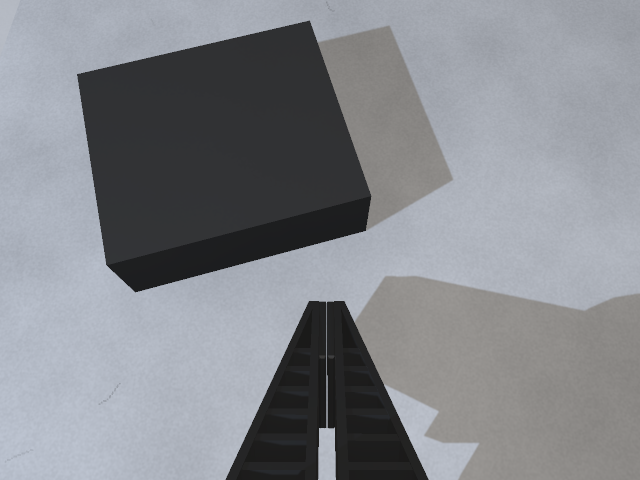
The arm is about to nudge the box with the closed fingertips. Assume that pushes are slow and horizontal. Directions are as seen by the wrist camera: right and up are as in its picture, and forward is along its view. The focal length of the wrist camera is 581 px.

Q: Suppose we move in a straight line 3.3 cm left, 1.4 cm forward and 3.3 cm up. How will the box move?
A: It slides, and turns clockwise by about 20° (seen from above).

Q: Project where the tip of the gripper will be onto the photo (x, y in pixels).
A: (199, 195)
